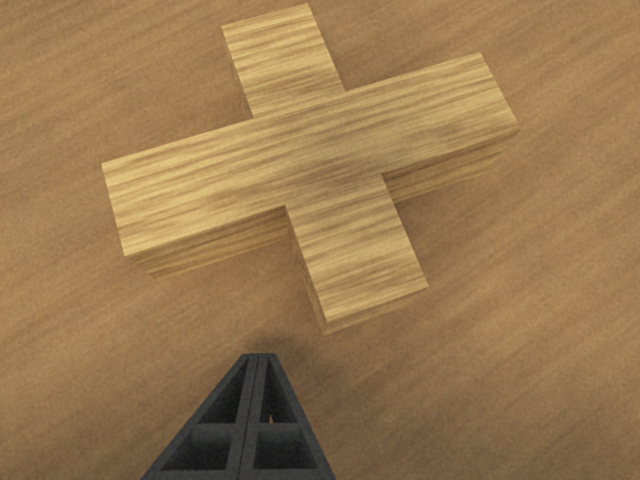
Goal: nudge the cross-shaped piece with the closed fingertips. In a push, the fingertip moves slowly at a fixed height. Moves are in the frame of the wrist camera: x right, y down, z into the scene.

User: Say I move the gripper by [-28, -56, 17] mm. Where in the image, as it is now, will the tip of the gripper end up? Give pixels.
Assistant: [161, 145]

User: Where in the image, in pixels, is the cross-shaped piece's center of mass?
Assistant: [315, 168]

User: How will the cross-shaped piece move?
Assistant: It slides, and turns clockwise by about 40° (seen from above).
